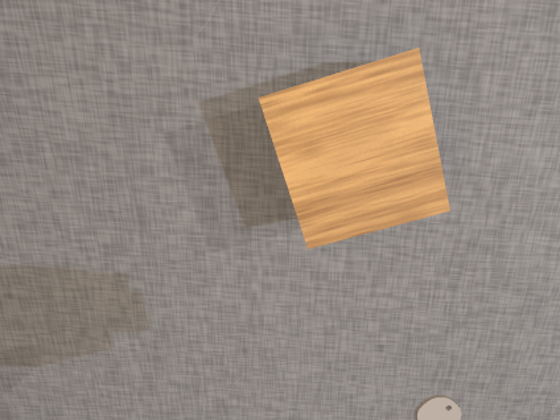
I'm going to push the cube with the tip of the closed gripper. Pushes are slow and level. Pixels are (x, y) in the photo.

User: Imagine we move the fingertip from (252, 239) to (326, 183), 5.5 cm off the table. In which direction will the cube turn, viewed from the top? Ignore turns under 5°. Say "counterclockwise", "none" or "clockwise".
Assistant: none

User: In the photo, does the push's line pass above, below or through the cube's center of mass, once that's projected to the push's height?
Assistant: Through it

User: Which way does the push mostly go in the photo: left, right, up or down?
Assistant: right
